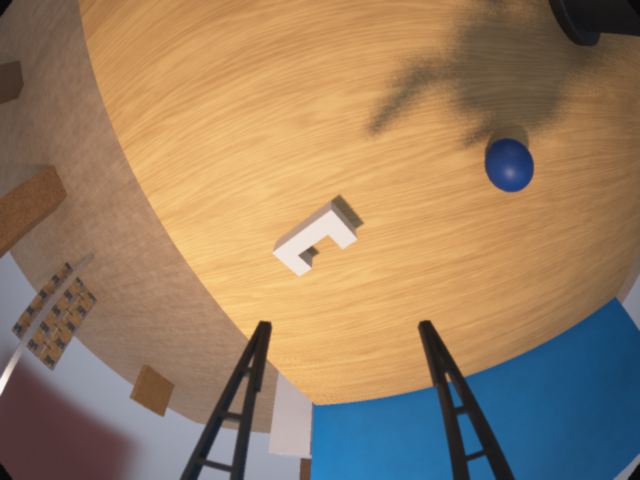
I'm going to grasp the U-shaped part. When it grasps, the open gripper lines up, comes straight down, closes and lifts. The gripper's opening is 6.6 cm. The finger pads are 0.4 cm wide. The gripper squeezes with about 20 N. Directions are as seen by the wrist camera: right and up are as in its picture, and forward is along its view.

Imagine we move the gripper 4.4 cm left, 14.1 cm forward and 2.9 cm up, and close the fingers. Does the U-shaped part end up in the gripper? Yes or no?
Yes
